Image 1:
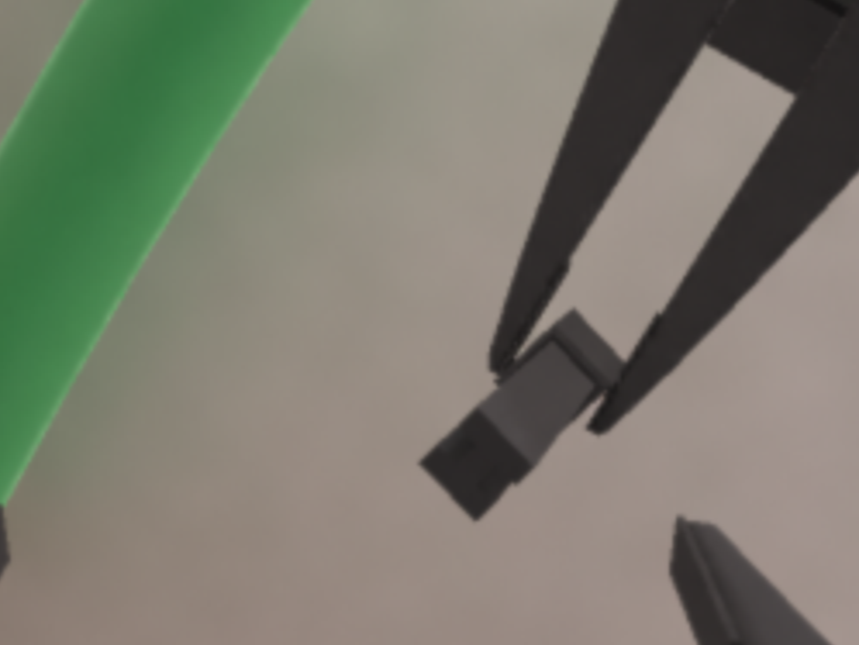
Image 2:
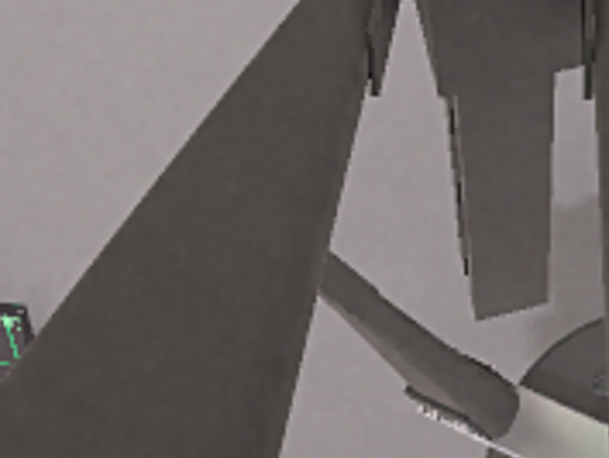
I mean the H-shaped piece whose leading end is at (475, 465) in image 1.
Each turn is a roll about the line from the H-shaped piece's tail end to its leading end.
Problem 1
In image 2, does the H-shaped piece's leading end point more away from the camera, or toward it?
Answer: away
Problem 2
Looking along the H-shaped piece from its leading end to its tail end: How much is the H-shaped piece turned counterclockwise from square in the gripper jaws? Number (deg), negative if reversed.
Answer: -16
